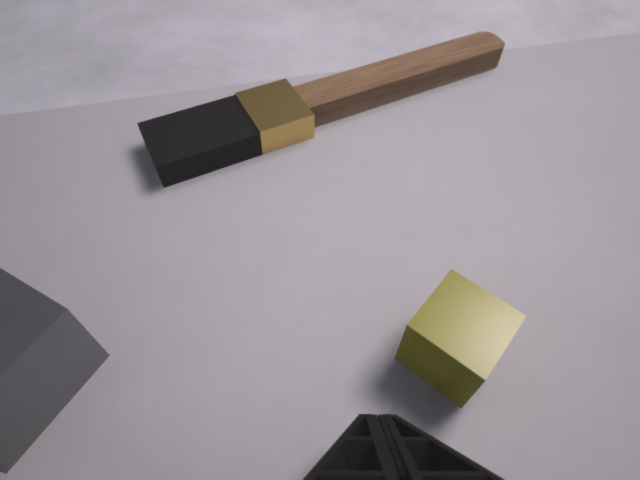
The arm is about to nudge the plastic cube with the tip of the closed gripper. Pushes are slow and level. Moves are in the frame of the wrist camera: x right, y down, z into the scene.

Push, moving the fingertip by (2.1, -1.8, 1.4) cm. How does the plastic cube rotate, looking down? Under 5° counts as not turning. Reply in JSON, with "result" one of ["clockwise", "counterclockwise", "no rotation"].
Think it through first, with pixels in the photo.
The push goes from (377, 435) to (442, 355).
In the photo, it goes mostly up.
The center of mass is at (456, 338).
The push's line passes through the center of mass.
Pushing up, through the center of mass, slides it with almost no turn.
Answer: {"result": "no rotation"}

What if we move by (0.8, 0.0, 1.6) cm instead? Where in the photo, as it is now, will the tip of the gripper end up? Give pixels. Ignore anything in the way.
(396, 412)
